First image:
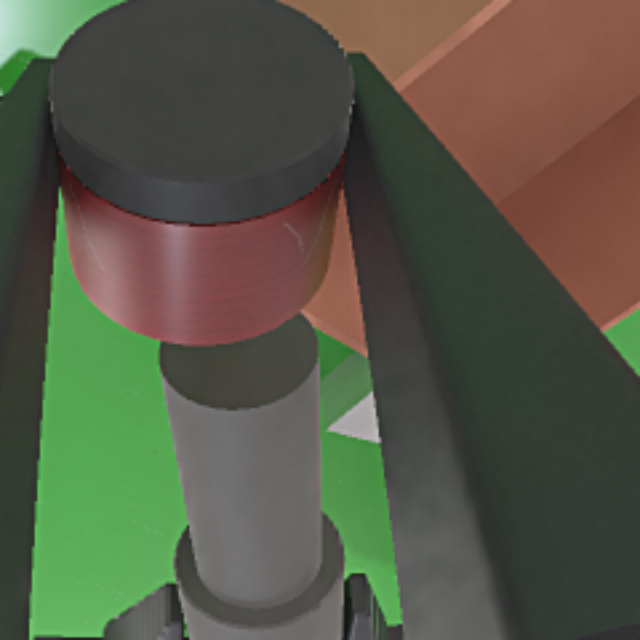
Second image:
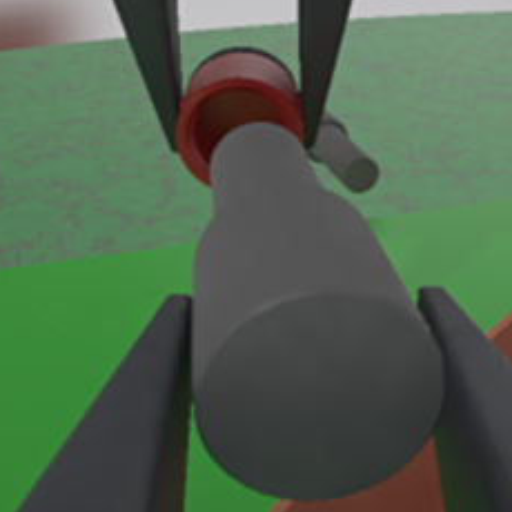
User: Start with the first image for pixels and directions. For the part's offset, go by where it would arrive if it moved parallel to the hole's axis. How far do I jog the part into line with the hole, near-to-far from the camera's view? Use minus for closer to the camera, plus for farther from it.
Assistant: +1 mm
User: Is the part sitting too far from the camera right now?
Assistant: No
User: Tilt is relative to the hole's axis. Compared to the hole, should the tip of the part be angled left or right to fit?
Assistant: Right.
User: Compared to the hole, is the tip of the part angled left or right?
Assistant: Left.
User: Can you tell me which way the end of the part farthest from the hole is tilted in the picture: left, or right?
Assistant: Right
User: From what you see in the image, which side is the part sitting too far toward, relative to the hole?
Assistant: The right
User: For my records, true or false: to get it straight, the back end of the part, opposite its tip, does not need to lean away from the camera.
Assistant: False
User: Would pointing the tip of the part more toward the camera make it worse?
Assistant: No
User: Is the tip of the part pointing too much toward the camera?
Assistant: No
